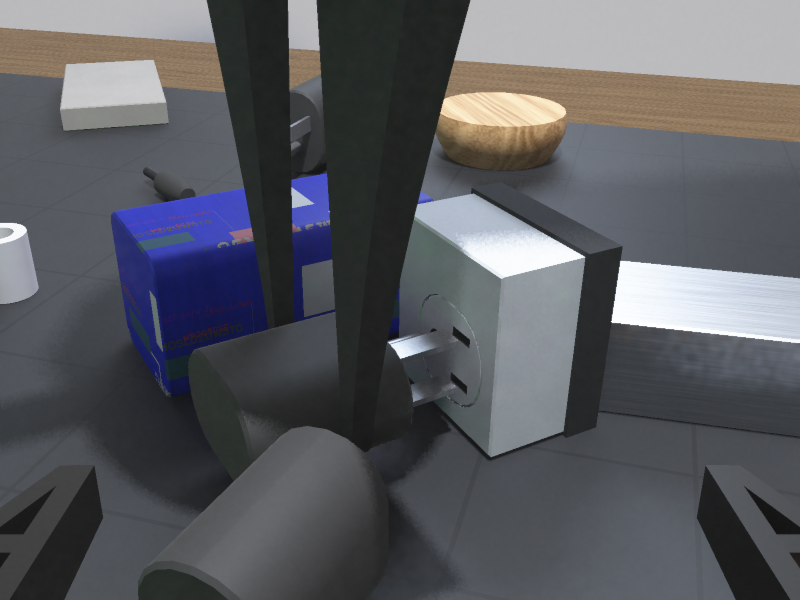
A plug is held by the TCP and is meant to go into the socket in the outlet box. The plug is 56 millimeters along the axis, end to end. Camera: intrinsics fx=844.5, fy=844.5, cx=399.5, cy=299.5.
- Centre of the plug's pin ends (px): x=439, y=350
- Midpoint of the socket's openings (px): x=448, y=350
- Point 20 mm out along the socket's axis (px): x=374, y=371
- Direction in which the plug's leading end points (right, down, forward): [0.85, -0.23, 0.47]
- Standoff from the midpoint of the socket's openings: 1.9 mm
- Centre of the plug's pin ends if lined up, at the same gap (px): x=441, y=352
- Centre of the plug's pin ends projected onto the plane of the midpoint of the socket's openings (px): x=445, y=348
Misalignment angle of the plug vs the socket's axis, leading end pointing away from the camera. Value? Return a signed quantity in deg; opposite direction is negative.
+2.1
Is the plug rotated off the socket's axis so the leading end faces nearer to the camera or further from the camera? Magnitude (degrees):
Further, 2.1 degrees
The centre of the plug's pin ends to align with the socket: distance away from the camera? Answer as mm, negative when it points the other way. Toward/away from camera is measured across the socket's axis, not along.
-1.0
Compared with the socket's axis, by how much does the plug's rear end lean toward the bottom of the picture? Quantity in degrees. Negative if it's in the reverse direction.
+1.4
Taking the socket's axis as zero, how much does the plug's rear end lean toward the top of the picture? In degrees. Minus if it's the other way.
-1.4
